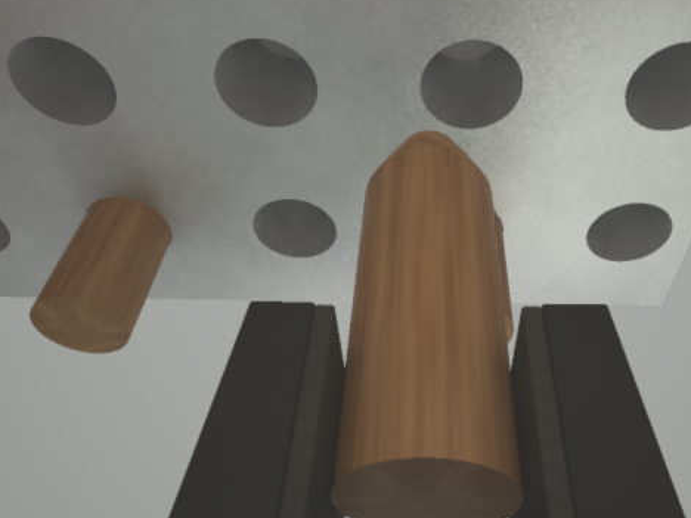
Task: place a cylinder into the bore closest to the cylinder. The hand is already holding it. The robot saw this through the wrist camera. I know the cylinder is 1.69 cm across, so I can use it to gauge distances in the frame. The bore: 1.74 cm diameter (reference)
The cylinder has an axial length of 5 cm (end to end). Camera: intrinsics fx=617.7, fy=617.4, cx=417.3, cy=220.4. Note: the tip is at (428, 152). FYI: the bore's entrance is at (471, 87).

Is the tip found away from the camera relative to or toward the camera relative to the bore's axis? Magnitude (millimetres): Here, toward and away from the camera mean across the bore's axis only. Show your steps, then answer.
Tip at (428, 152), bore at (471, 87)
Gap along the axis ≈ 19.2 mm
Pushed straight in, it lands at (429, 82)
Its miss has a component of 7.1 px toward the camera
Scale that way ≈ 5.16 px/mm
Offset = 7.1 / 5.16 = 1.4 mm
Final answer: toward, 1.4 mm
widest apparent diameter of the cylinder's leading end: 55 px
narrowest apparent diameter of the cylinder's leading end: 44 px
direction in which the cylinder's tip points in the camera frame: [0.02, -0.70, 0.72]
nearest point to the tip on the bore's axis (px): (477, 158)
